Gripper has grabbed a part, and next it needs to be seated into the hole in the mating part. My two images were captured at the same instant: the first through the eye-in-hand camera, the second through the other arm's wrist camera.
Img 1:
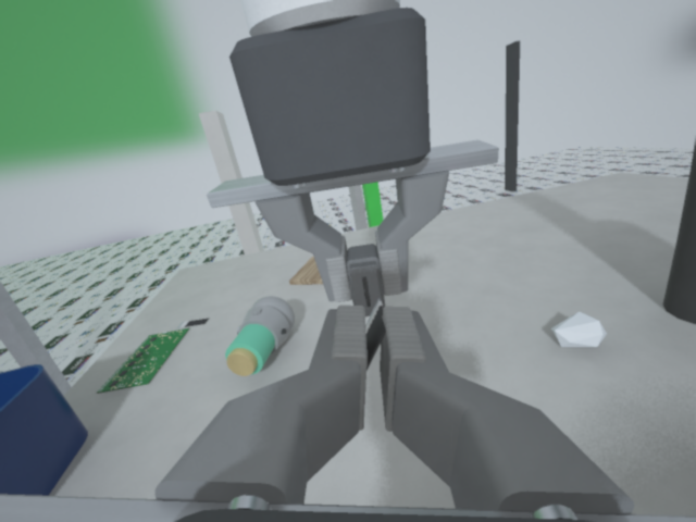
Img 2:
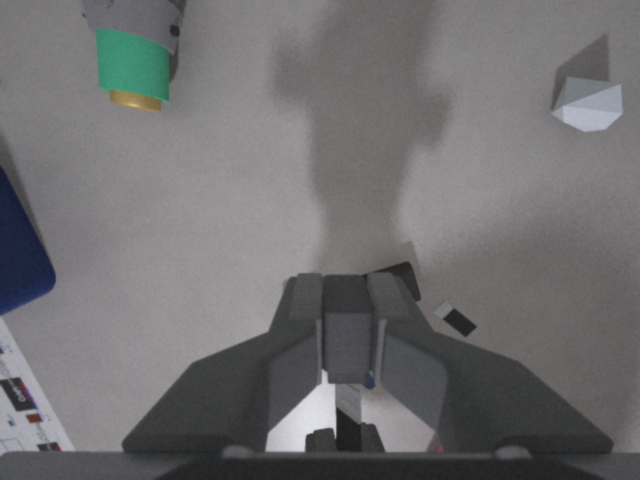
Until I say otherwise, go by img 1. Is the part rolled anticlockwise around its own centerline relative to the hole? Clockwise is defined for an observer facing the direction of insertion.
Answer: no
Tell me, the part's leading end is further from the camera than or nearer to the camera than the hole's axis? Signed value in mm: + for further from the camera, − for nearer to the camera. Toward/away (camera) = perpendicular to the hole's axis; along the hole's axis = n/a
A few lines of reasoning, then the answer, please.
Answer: Img 1: tip at (372, 314), hole at (366, 292)
Img 2: tip at (347, 384), hole at (344, 358)
Let g be the gap along the axis, d the offset away from img 1's camera, and s the offset to the right in img 1
s ≈ 1.5 mm
In img 1 it looks 8.4 mm out along the axis: 0.46 g + 0.89 d - 0.01 s = 8.4
In img 2 it looks 8.3 mm out along the axis: 0.8 g - 0.6 d - 0.09 s = 8.3
Solving: g = 12.7 mm, d = 2.9 mm
Final answer: 2.9
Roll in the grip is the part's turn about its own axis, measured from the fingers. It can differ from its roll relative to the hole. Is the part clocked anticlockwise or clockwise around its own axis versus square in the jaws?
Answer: clockwise
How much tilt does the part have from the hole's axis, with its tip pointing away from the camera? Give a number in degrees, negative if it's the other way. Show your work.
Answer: Tip at (372, 314)
30 mm back along its center line: (373, 342)
If it were straight, that would be at (376, 369)
The difference has a component of 24.4 px nearer to the camera
At about 2.91 px/mm, that's 24.4 / 2.91 = 8.4 mm
Its back end leans asin(8.4 / 30) = 16° that way, so its tip points further from the camera
Final answer: 16
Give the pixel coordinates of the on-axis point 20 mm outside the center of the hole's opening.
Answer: (368, 318)
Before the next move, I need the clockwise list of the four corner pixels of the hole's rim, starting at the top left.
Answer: (362, 277), (366, 277), (371, 307), (367, 307)
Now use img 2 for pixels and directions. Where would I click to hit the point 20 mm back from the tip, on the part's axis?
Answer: (348, 443)
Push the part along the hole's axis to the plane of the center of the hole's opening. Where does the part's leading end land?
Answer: (347, 352)
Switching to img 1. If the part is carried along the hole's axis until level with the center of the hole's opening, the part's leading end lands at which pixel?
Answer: (370, 298)
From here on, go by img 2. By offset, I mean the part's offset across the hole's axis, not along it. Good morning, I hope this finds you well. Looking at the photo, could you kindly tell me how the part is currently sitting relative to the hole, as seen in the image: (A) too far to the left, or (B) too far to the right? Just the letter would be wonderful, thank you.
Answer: B
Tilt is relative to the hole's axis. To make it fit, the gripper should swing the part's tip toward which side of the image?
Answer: Right
